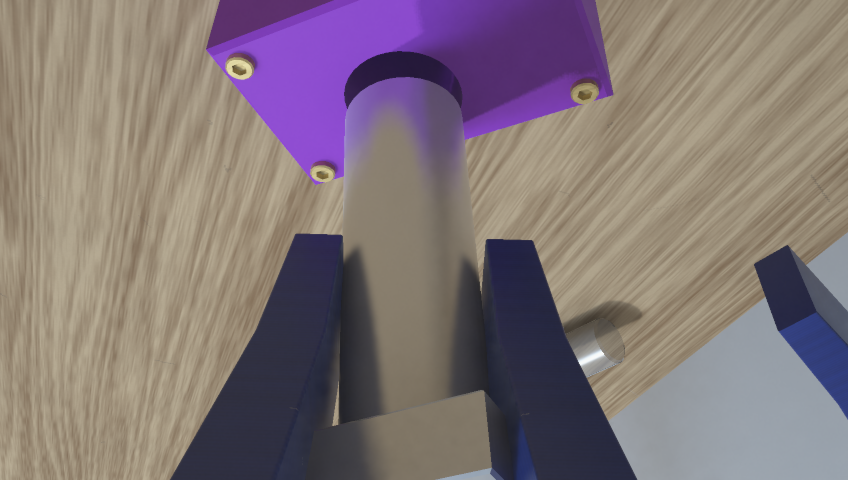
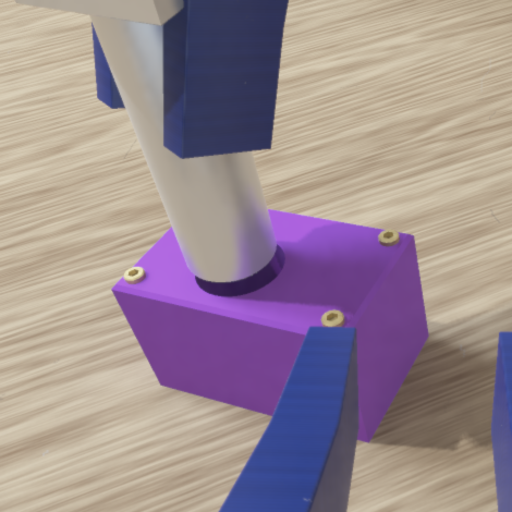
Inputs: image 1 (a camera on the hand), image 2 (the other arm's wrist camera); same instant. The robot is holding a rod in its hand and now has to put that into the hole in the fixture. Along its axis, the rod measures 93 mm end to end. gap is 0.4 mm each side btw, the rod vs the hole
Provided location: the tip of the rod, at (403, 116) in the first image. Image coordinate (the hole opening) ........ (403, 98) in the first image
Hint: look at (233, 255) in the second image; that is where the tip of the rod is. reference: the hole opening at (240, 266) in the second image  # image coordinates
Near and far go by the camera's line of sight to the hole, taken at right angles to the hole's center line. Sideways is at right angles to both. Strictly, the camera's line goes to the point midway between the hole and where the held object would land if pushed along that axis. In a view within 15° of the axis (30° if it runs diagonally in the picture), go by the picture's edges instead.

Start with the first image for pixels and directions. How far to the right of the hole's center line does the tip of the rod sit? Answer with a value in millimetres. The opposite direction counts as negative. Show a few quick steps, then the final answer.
Tip at (403, 116), hole at (403, 98)
Gap along the axis ≈ 4.7 mm
Pushed straight in, it lands at (404, 102)
Its miss has a component of 1.1 px right
Scale that way ≈ 4.42 px/mm
Offset = 1.1 / 4.42 = 0.2 mm
Answer: 0.2

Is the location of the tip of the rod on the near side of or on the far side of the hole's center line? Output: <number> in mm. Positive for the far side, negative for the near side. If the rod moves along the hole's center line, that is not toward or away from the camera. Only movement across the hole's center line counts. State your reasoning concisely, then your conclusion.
The first image: tip at (403, 116), hole at (403, 98)
The second image: tip at (233, 255), hole at (240, 266)
Let g be the gap along the axis, d the offset away from the first image's camera, and s the offset to the right in the first image
s ≈ 0.3 mm
In the first image it looks 3.9 mm out along the axis: 0.67 g + 0.74 d = 3.9
In the second image it looks 3.4 mm out along the axis: 0.8 g - 0.2 d - 0.57 s = 3.4
Solving: g = 4.7 mm, d = 1.0 mm
Answer: 1.0

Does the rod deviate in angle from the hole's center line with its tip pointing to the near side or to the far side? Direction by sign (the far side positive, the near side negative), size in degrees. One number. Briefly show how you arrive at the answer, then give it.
If it were straight, the rod would be seen about 43° from end-on
It's seen about 43° from end-on
Its back end leans 43 - 43 = 0°
Answer: 0

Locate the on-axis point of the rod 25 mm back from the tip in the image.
(407, 200)

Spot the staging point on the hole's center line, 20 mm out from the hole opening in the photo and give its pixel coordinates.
(400, 162)

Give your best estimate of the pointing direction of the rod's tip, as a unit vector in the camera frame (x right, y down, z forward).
[-0.04, -0.79, 0.62]

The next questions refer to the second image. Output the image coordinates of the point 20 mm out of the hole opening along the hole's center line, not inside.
(220, 210)

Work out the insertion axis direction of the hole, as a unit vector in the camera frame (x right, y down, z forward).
[0.10, 0.70, 0.70]

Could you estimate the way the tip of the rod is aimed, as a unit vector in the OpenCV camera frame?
[0.06, 0.67, 0.74]

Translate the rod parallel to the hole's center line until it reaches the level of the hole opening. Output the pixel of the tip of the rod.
(237, 268)

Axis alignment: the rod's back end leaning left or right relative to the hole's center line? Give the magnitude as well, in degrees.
1° right

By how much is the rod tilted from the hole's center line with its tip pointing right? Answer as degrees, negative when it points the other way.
-1
